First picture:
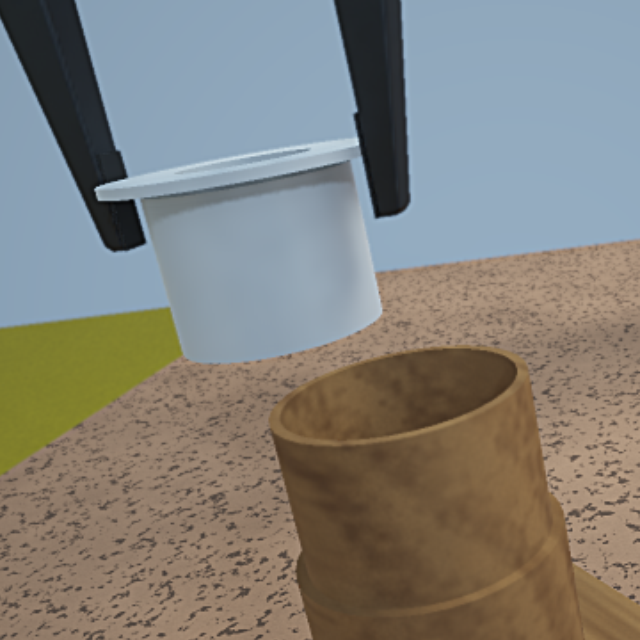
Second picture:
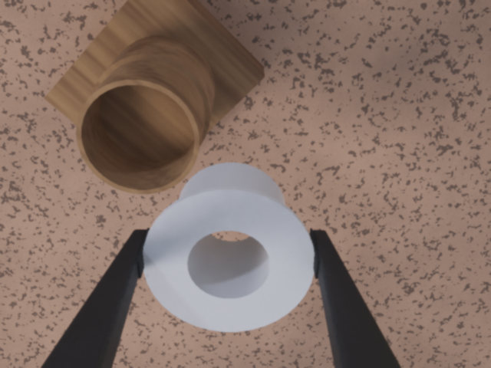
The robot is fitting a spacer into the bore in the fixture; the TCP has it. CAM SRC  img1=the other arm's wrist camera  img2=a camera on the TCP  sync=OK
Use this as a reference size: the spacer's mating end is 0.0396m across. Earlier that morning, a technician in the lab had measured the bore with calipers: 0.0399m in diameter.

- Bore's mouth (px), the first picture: [399, 389]
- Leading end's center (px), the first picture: [284, 329]
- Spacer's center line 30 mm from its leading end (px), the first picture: [248, 181]
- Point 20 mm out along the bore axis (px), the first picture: [375, 273]
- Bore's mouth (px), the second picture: [138, 139]
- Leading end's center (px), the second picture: [231, 211]
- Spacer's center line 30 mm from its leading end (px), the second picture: [229, 258]
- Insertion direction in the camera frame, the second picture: [0.00, -0.45, 0.89]
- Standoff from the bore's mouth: 5 mm
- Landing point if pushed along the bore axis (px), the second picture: [232, 204]
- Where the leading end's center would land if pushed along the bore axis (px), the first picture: [290, 352]
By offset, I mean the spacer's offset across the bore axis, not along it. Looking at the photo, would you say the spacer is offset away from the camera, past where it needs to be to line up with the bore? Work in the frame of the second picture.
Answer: Yes
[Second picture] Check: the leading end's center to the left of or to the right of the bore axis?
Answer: Right
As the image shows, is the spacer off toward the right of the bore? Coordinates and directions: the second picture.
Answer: Yes
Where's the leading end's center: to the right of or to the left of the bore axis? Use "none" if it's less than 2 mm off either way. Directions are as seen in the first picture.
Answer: Left
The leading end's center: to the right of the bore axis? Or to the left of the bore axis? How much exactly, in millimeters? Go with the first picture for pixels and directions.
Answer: Left, 18 mm
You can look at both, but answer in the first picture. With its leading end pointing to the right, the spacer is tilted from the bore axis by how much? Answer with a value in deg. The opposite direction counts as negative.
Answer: 0
